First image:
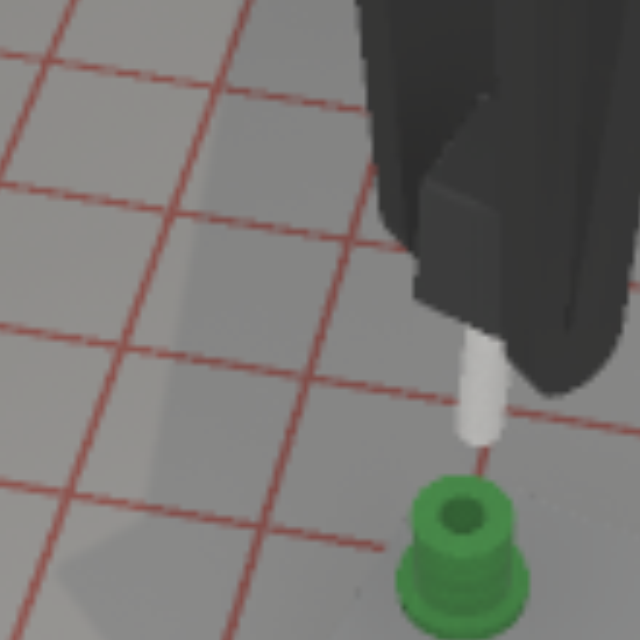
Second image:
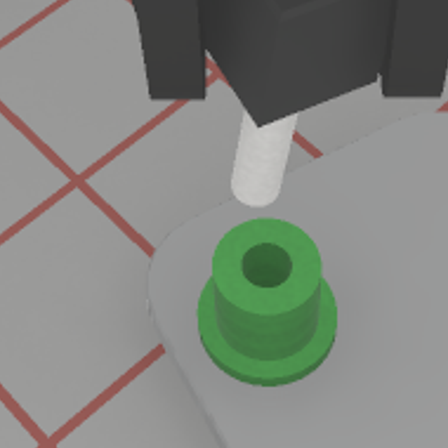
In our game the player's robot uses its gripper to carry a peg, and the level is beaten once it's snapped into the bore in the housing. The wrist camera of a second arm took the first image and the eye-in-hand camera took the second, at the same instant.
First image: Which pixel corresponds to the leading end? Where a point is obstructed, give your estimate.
[478, 426]

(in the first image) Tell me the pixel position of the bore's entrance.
[462, 515]

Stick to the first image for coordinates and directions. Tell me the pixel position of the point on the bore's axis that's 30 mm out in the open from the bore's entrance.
[462, 302]

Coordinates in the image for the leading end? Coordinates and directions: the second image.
[255, 185]

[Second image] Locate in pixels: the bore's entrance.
[266, 265]

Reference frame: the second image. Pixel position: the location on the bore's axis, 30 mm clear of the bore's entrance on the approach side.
[265, 96]

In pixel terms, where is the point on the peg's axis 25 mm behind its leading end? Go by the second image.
[288, 29]

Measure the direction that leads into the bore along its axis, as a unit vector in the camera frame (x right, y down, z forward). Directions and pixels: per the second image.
[0.07, 0.62, 0.78]

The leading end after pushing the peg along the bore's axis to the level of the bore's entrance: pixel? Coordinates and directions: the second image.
[256, 241]

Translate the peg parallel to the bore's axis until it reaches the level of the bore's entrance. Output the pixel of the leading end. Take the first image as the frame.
[478, 497]

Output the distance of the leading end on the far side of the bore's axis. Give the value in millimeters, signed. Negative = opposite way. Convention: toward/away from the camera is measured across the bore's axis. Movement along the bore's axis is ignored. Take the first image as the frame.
+2

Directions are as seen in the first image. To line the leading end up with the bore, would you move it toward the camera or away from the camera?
Toward

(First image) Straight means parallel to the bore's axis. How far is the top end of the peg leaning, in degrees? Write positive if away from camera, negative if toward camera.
-6°

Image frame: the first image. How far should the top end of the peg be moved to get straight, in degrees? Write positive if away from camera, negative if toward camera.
+6°

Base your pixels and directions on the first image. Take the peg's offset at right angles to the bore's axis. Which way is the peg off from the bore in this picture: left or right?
right

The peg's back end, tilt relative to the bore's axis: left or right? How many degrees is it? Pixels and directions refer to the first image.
Right, 4 deg

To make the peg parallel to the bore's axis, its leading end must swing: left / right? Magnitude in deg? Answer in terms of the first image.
Right, 4 deg
